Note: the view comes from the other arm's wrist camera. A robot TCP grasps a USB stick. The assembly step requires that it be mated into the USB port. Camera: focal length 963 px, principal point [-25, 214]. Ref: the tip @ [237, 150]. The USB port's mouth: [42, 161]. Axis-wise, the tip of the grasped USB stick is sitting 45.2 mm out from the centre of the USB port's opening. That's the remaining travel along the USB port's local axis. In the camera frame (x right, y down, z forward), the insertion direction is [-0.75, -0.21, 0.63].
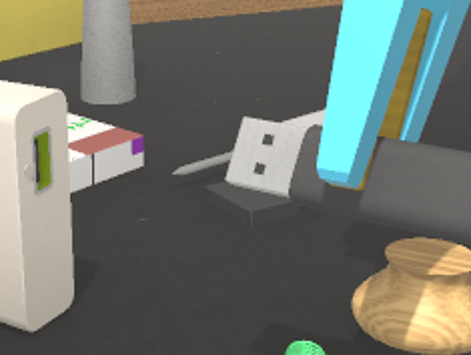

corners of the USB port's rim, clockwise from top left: [33, 136], [48, 130], [51, 184], [36, 192]
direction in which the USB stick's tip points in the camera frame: [-0.78, -0.23, 0.58]
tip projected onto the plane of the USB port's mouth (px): [39, 115]
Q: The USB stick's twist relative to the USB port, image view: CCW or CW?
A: CW
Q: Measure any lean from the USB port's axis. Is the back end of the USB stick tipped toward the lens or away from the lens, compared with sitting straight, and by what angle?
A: Away from the lens, 3°
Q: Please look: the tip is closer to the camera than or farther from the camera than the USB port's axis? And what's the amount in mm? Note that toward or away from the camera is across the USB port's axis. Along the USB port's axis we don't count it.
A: closer, 4.2 mm
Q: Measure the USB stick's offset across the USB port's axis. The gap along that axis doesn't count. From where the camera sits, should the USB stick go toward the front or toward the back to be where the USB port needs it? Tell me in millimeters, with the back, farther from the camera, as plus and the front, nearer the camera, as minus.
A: +4.2 mm
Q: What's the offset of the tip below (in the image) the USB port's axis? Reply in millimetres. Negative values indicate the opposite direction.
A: -9.4
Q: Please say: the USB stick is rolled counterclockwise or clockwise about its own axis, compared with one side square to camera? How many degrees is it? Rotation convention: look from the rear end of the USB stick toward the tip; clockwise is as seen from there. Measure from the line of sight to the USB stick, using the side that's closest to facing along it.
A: clockwise, 8°
